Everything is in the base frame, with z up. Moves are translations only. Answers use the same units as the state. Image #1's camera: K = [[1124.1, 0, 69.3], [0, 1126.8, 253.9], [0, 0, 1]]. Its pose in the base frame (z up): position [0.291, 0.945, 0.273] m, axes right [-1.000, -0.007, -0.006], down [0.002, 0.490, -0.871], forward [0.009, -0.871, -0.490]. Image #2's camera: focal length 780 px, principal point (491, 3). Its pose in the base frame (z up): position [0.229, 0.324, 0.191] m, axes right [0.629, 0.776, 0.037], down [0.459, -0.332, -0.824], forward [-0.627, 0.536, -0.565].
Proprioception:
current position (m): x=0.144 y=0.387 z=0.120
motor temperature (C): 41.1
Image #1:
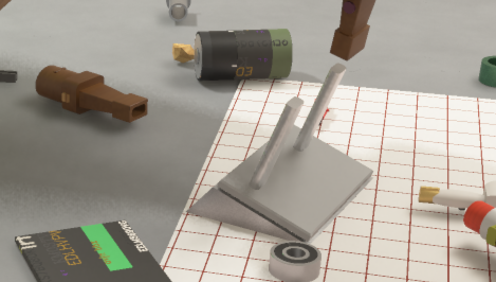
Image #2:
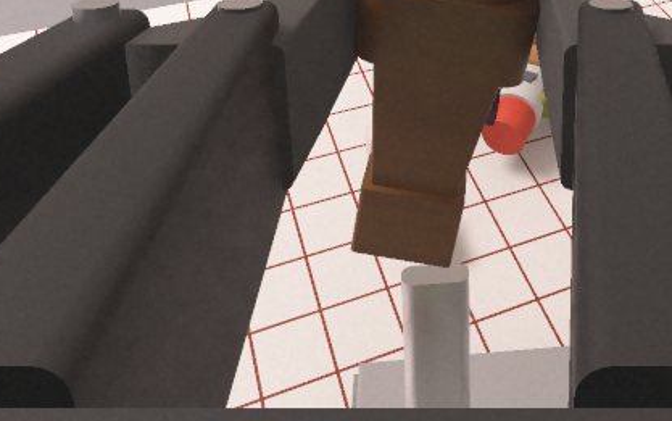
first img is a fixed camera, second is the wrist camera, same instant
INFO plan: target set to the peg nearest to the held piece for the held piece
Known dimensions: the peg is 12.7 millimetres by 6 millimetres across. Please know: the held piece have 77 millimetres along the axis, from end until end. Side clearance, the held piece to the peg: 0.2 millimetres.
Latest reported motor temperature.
41.1 C
